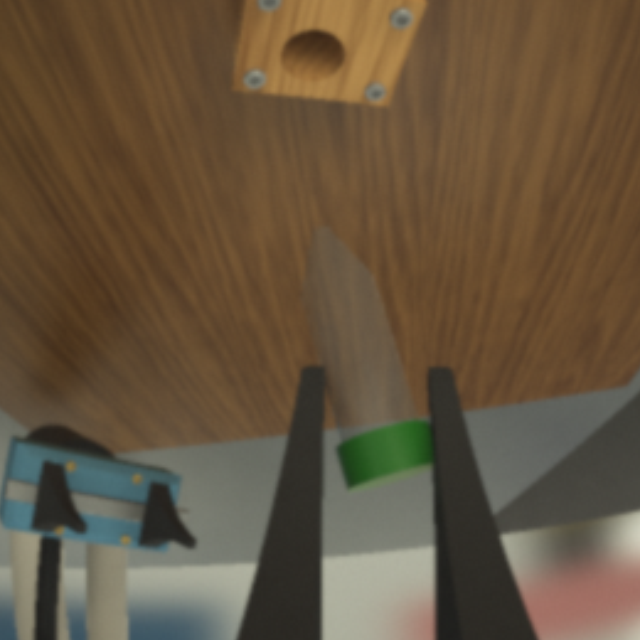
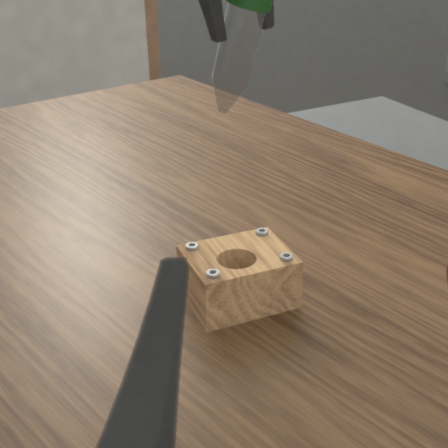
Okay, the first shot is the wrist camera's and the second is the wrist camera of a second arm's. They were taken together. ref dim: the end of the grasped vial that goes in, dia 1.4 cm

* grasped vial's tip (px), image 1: [320, 231]
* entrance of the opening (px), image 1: [312, 56]
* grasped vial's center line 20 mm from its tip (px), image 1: [348, 323]
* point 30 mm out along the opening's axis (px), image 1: [321, 127]
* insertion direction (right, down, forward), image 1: [-0.12, -0.88, 0.47]
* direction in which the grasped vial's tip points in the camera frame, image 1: [-0.28, -0.92, 0.29]
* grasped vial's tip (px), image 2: [222, 111]
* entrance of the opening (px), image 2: [236, 258]
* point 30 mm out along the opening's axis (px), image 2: [236, 196]
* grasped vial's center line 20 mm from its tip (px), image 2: [234, 62]
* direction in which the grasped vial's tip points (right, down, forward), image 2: [-0.28, 0.84, 0.47]
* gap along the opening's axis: 65.5 mm
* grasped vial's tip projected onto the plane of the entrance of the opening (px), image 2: [225, 256]
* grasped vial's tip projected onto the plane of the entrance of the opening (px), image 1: [301, 43]

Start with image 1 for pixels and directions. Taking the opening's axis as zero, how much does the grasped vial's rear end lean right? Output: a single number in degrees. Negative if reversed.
9

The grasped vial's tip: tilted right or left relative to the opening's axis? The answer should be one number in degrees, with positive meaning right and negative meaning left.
-9

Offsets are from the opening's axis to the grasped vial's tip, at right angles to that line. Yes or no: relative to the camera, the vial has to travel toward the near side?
No

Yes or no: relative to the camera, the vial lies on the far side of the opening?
No

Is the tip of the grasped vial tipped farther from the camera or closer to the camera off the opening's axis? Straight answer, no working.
closer

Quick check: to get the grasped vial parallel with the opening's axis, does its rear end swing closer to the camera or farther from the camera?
closer

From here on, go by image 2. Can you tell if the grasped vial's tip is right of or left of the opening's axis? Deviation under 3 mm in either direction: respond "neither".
left

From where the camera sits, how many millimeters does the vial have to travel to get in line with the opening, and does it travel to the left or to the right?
5.0 mm, to the right
